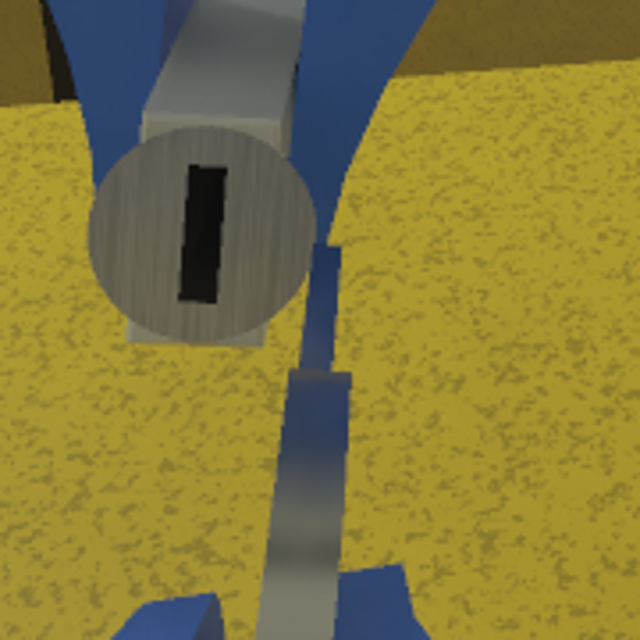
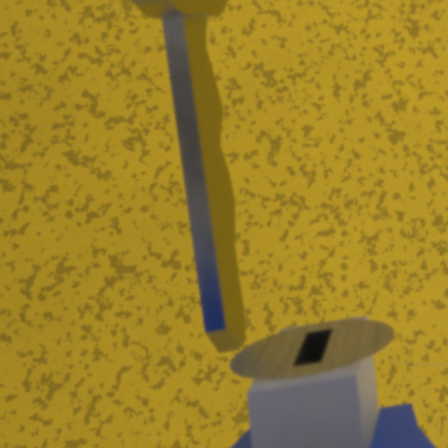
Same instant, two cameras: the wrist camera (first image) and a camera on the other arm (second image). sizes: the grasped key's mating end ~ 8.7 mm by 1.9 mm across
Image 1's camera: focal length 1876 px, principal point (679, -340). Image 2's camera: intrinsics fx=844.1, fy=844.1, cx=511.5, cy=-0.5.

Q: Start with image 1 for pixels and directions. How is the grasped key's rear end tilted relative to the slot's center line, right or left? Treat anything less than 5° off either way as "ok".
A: ok

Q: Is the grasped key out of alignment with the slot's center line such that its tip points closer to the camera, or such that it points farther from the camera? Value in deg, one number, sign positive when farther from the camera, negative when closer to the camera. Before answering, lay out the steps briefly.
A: If it were straight, the grasped key would be seen about 26° from end-on
It's seen about 24° from end-on
Its rear end leans 26 - 24 = 2° closer to the camera, so its tip points farther from the camera
=> 2

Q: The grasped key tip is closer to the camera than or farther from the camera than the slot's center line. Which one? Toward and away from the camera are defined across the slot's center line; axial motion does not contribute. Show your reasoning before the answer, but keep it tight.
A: Image 1: tip at (321, 289), slot at (202, 234)
Image 2: tip at (232, 346), slot at (313, 347)
Let g be the gap along the axis, d the offset away from image 1's camera, and s the offset to the right in image 1
s ≈ 8.3 mm
In image 1 it looks 1.4 mm out along the axis: 0.42 g + 0.9 d - 0.07 s = 1.4
In image 2 it looks 1.5 mm out along the axis: 0.96 g + 0.27 d + 0.09 s = 1.5
Solving: g = 0.2 mm, d = 2.1 mm
=> farther
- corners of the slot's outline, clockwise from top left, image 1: (188, 164), (227, 166), (217, 303), (178, 301)
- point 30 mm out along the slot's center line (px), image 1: (119, 494)
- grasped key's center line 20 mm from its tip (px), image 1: (306, 443)
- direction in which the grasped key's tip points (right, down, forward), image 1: [-0.15, -0.09, 0.98]
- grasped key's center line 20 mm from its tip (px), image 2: (203, 135)
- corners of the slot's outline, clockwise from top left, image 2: (307, 332), (333, 328), (321, 362), (292, 367)
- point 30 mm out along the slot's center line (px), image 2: (279, 20)
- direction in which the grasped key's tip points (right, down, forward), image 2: [0.15, 0.99, -0.02]
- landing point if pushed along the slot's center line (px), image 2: (233, 348)
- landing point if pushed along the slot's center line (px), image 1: (321, 288)

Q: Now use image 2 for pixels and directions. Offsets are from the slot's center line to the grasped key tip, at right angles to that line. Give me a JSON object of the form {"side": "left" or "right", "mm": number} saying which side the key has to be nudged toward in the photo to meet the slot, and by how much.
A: {"side": "right", "mm": 7.1}
